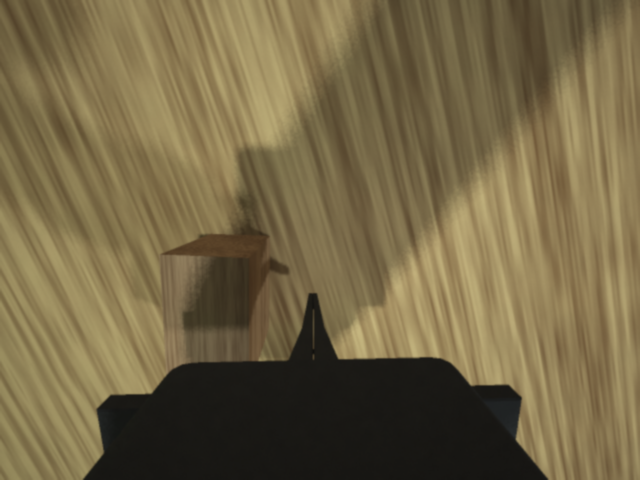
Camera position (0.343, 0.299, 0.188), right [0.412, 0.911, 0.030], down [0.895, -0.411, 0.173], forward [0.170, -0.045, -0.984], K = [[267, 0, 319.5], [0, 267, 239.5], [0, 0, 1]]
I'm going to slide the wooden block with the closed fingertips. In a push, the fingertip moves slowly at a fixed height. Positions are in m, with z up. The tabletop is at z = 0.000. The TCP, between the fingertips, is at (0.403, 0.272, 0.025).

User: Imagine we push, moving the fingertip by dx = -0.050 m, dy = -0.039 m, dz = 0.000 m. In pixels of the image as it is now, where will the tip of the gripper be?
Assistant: (223, 252)

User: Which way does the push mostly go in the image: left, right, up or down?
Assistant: left

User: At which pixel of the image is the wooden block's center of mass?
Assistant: (227, 300)

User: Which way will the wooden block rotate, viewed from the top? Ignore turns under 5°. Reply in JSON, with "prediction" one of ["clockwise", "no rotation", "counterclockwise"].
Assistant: {"prediction": "counterclockwise"}

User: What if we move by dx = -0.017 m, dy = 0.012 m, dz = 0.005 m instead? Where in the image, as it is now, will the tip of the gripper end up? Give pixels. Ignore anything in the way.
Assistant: (319, 267)
